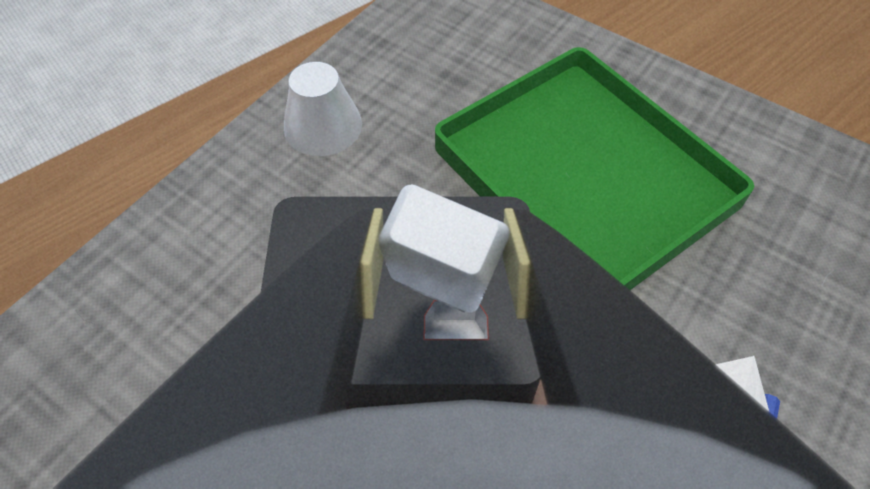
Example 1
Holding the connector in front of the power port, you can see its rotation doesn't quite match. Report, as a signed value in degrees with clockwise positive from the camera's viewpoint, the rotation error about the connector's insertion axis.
+24 degrees
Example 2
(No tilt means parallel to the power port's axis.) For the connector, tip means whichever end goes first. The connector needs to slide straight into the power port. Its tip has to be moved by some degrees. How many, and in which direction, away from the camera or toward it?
20 degrees, toward the camera.
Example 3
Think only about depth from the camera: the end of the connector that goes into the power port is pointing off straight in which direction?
Away from the camera
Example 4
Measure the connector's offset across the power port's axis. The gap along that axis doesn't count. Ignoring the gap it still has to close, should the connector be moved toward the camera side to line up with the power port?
No
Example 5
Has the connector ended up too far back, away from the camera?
No
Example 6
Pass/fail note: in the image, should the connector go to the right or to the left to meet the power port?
To the right
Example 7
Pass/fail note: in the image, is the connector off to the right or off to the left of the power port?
Off to the left
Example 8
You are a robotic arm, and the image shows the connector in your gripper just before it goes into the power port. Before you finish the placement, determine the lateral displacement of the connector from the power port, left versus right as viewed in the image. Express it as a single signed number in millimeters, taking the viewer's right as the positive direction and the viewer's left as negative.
-5 mm
